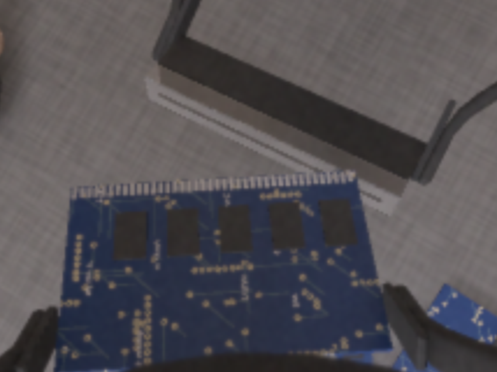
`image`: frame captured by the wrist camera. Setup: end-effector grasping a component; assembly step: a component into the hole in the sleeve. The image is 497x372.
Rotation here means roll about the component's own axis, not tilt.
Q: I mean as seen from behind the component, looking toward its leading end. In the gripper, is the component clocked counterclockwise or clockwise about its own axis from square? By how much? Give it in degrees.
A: 0°
